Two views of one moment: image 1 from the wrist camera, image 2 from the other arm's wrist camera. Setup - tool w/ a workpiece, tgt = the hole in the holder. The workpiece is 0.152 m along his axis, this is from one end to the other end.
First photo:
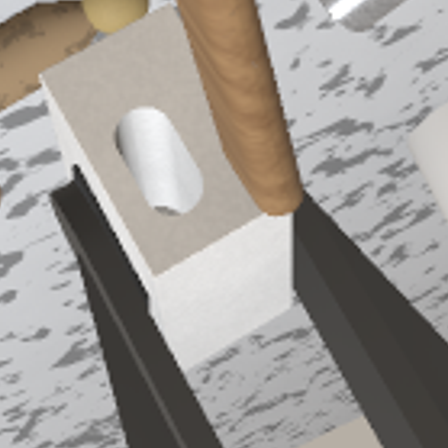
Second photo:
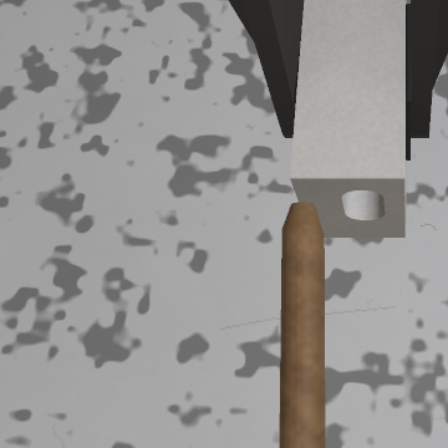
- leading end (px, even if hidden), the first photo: (267, 185)
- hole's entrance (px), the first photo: (158, 160)
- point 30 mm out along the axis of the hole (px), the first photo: (141, 56)
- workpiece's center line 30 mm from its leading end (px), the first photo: (227, 45)
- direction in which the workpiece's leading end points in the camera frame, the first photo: [0.14, 0.64, 0.75]
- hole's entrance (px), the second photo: (363, 206)
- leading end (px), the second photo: (303, 206)
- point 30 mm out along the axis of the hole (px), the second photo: (358, 395)
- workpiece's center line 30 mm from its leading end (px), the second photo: (303, 417)
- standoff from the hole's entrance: 0.41 cm
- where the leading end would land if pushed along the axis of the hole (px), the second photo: (305, 182)
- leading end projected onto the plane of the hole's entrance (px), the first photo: (268, 198)
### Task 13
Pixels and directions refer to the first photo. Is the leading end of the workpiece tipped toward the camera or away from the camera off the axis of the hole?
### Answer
toward
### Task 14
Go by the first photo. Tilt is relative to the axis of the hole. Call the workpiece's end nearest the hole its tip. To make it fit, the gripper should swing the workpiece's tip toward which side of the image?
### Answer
Left
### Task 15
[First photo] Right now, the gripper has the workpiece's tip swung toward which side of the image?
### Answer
Right
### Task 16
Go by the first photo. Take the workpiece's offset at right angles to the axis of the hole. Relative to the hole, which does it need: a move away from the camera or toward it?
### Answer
away
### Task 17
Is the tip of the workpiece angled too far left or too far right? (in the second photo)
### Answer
Too far left
